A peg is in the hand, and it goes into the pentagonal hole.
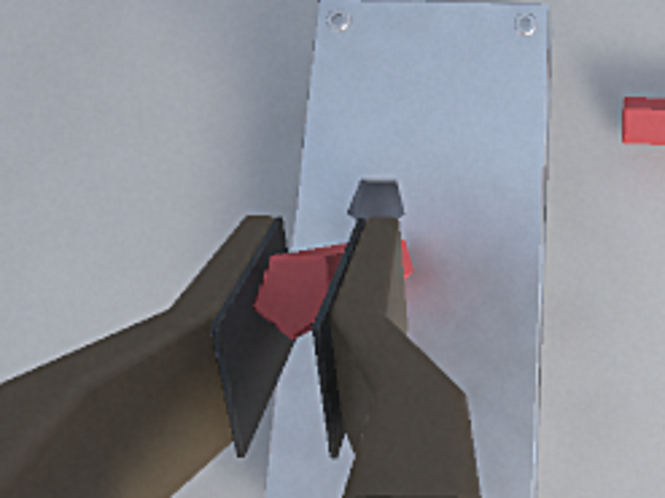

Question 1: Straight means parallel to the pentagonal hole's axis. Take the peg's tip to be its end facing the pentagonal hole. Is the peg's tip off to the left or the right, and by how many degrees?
The left, 2°
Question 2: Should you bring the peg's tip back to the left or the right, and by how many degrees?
The right, 2°
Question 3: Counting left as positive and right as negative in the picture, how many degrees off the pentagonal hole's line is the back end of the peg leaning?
-2°
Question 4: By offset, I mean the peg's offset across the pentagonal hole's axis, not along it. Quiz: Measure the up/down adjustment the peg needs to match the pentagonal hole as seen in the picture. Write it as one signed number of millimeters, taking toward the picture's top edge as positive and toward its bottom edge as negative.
+12 mm
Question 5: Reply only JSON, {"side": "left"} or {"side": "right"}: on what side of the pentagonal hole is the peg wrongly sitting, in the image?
{"side": "right"}
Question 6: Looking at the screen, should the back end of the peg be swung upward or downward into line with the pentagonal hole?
upward
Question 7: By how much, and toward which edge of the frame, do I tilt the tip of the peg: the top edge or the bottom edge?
4° toward the bottom edge
